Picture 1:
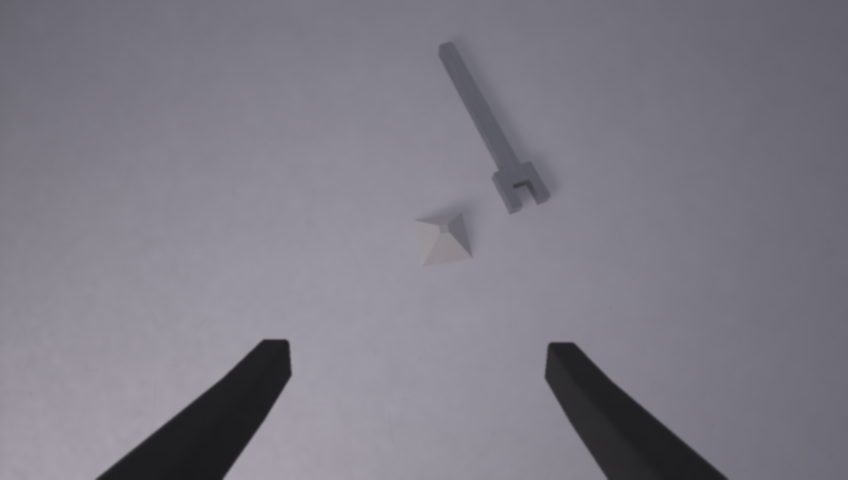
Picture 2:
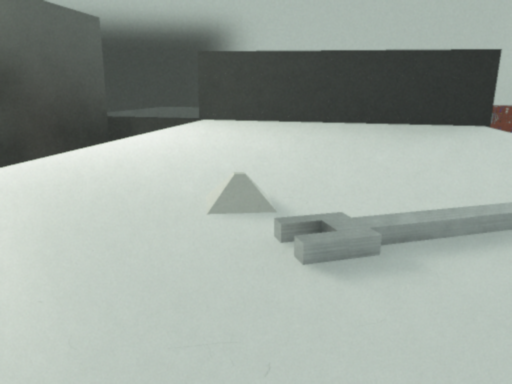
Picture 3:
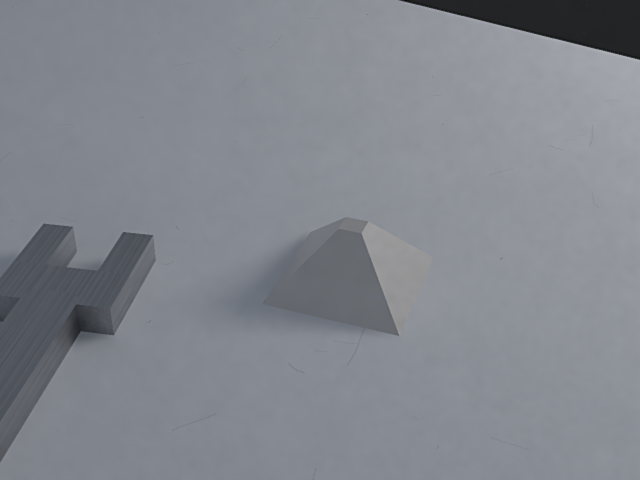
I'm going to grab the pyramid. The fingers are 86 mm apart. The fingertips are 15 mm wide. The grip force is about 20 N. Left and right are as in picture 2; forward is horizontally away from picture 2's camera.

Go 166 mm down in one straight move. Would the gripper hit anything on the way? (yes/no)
yes
